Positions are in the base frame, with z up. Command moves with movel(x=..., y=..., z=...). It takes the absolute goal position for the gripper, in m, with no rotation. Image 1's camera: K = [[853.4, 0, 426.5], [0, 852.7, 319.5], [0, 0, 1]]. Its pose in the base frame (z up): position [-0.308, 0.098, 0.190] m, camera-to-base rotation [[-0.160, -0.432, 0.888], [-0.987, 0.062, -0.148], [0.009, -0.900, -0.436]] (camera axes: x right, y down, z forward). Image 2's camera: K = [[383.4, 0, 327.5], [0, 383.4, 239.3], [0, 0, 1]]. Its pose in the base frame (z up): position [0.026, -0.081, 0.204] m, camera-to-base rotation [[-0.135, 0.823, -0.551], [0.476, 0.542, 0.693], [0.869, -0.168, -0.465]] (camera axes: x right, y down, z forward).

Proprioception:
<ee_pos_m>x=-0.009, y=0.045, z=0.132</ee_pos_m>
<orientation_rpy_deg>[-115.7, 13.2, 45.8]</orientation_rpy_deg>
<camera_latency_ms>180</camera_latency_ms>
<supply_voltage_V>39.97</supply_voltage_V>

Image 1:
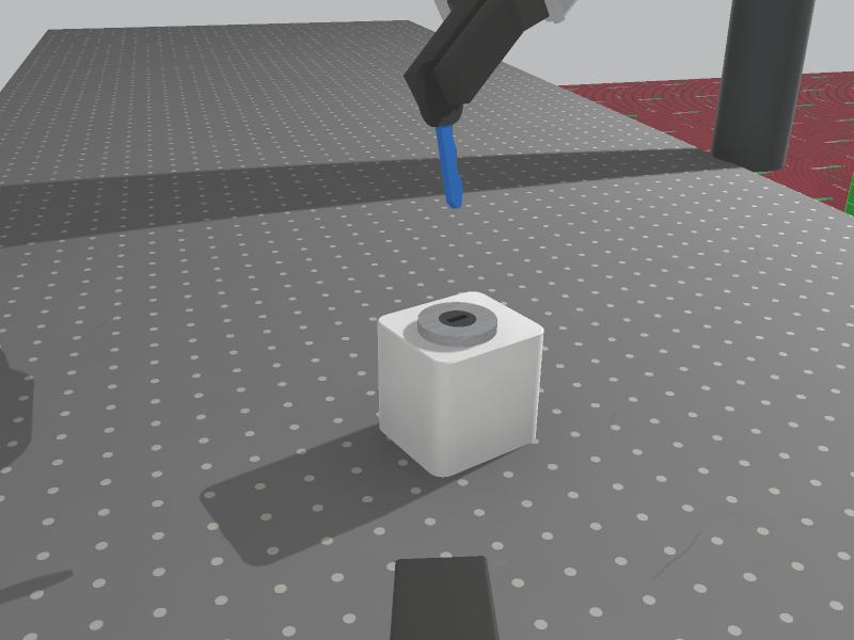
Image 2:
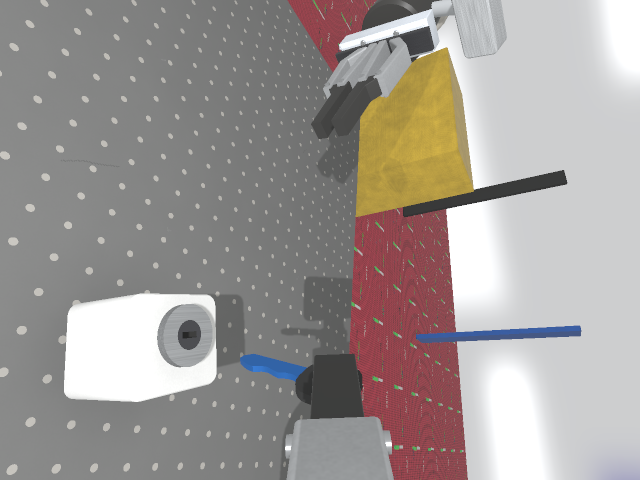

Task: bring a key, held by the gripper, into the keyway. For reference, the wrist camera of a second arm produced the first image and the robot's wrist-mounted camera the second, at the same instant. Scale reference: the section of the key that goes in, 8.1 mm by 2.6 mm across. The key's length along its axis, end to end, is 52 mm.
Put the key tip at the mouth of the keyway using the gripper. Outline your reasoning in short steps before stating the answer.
Now at x=-0.009, y=0.045, z=0.132
Move by x=-0.013, y=0.001, z=-0.039
x: -0.009 - 0.013 = -0.022
y: 0.045 + 0.001 = 0.046
z: 0.132 - 0.039 = 0.093
Answer: movel(x=-0.022, y=0.046, z=0.093)
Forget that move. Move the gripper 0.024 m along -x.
movel(x=-0.033, y=0.045, z=0.132)
